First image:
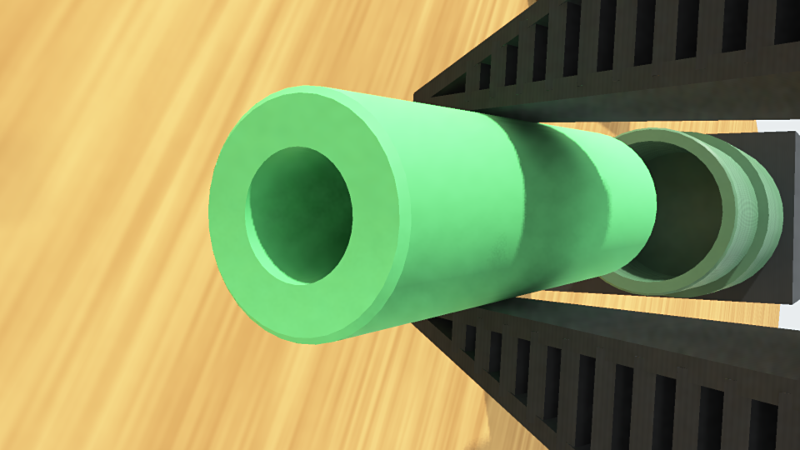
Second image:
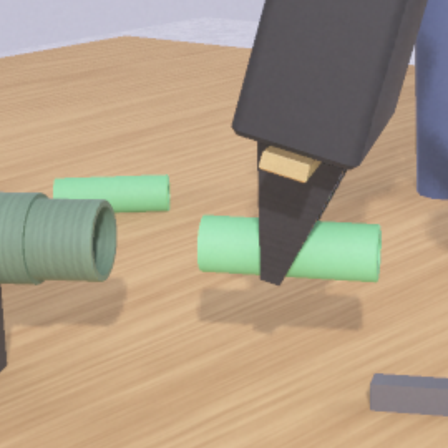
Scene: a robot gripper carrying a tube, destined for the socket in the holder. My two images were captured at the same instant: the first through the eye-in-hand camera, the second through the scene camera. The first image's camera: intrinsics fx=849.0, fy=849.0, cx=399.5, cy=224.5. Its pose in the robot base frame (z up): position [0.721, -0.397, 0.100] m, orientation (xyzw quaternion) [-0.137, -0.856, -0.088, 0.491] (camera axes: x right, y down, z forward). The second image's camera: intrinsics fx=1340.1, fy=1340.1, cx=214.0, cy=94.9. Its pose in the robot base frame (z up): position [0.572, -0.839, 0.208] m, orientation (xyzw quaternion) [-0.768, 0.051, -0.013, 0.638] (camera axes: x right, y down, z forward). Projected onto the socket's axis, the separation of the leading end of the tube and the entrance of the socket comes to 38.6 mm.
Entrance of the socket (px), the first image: [648, 211]
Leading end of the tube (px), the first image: [583, 204]
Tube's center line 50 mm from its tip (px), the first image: [398, 211]
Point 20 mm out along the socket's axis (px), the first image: [618, 208]
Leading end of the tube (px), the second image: [202, 243]
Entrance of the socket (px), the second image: [104, 240]
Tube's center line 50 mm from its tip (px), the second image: [337, 250]
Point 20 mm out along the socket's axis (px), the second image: [155, 242]
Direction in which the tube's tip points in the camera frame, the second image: [-0.98, -0.04, 0.19]
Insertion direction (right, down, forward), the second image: [-0.97, 0.00, 0.24]
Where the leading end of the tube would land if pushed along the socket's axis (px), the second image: [104, 240]
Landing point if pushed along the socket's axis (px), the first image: [649, 211]

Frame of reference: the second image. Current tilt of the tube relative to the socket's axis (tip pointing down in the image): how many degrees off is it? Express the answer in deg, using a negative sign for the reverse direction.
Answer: -1.6

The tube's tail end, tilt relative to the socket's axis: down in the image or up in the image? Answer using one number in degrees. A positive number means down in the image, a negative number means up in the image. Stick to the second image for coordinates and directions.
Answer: +1.6

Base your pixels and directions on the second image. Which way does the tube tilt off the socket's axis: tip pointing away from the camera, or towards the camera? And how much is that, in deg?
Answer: Towards, 3.2°

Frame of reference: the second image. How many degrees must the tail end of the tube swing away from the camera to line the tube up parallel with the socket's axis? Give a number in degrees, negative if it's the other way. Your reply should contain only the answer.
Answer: -3.2

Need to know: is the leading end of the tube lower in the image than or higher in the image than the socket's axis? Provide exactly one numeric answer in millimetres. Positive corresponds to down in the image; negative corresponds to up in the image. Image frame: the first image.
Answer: 0.0
